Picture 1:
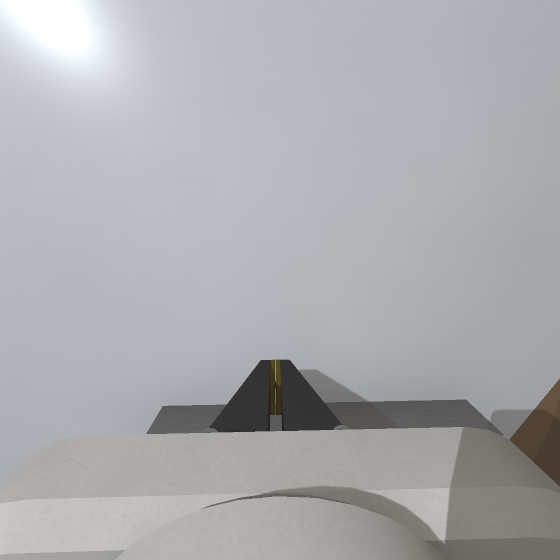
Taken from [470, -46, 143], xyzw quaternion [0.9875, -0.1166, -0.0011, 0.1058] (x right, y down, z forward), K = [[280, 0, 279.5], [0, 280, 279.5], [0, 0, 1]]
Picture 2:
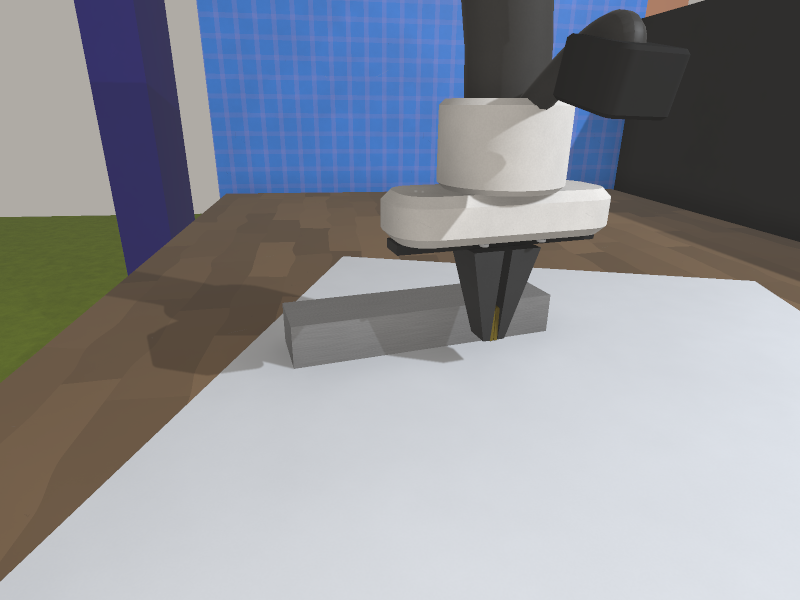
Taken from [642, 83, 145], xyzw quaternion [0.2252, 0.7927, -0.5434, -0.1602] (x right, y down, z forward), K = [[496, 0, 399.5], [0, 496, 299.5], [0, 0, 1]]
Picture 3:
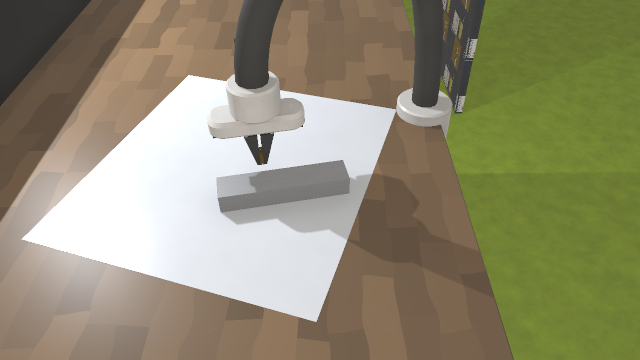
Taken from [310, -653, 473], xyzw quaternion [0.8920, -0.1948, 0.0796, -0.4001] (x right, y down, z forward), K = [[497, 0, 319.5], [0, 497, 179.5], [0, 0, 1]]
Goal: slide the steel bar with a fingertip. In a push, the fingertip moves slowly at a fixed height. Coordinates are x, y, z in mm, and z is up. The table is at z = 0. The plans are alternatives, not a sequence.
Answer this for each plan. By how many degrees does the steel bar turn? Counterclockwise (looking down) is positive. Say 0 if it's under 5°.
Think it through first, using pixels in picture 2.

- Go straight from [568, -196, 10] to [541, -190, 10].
Center of mass: [419, 317]
Path: [258, 342] to [303, 336]
Looking along the push, its line passes 1 mm left of the center of mass.
That leaves almost no lever to turn it.
Answer: 0

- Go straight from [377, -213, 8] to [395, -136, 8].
Center of mass: [419, 317]
Path: [478, 285] to [531, 321]
Looking along the push, its line passes 77 mm left of the center of mass.
Pushing on the left turns it clockwise.
Answer: -24

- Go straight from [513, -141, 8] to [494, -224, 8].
Center of mass: [419, 317]
Path: [380, 360] to [346, 308]
Looking along the push, its line passes 40 mm left of the center of mass.
Pushing on the left turns it clockwise.
Answer: -42

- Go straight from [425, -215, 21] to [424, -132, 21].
Center of mass: [419, 317]
Path: [431, 279] to [506, 314]
Looking along the push, its line passes 41 mm left of the center of mass.
Pushing on the left turns it clockwise.
Answer: -33

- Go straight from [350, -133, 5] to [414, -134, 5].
Center of mass: [419, 317]
Path: [577, 314] to [513, 332]
Looking along the push, its line passes 37 mm left of the center of mass.
Pushing on the left turns it clockwise.
Answer: -7

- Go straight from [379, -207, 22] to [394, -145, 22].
Center of mass: [419, 317]
Path: [482, 272] to [526, 299]
Looking along the push, its line passes 76 mm left of the center of mass.
Pushing on the left turns it clockwise.
Answer: -19

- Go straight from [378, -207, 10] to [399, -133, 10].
Center of mass: [419, 317]
Path: [482, 285] to [531, 322]
Looking along the push, its line passes 74 mm left of the center of mass.
Pushing on the left turns it clockwise.
Answer: -27
